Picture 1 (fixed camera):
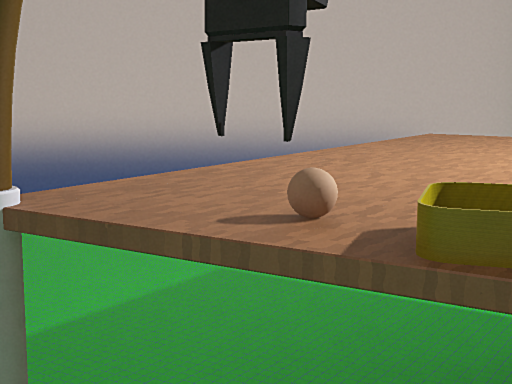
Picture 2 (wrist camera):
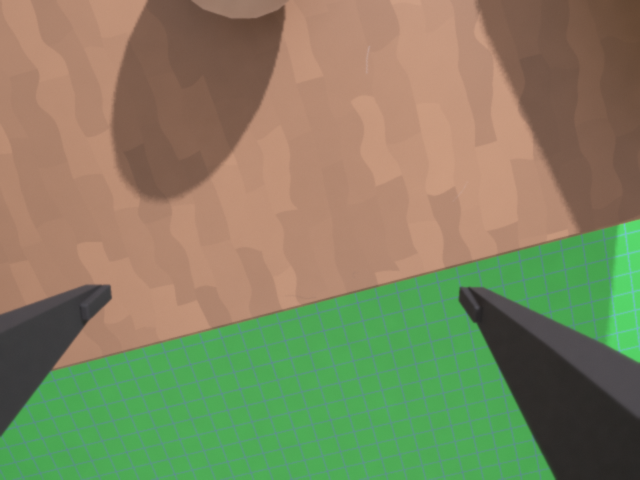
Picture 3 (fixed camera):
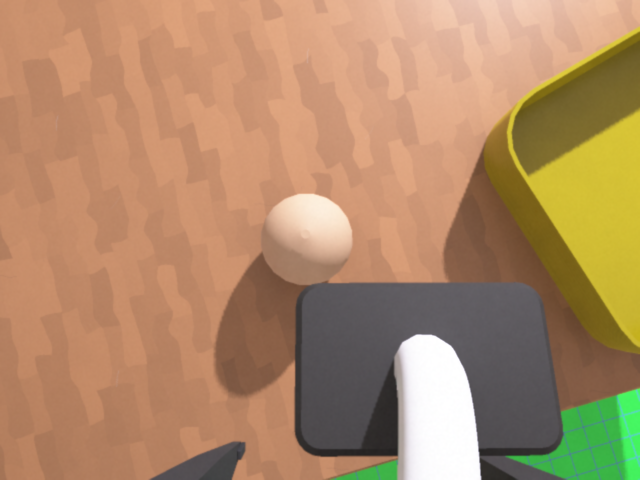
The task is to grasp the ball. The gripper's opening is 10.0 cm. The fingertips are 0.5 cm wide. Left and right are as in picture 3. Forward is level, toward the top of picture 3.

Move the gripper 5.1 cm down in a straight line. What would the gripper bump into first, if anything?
Nothing
